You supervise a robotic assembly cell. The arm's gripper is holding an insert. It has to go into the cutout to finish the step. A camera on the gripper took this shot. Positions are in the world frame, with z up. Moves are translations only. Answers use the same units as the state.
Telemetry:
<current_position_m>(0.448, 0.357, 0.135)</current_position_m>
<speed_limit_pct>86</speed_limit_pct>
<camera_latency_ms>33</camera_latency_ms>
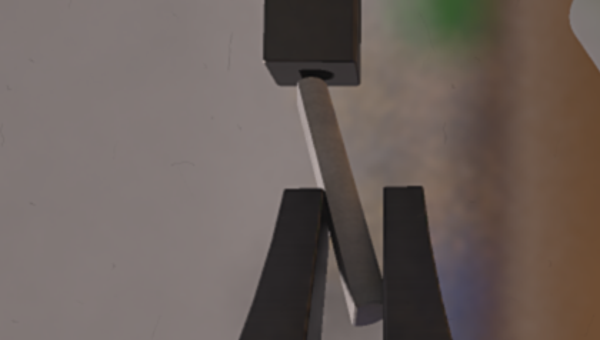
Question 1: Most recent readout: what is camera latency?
33 ms
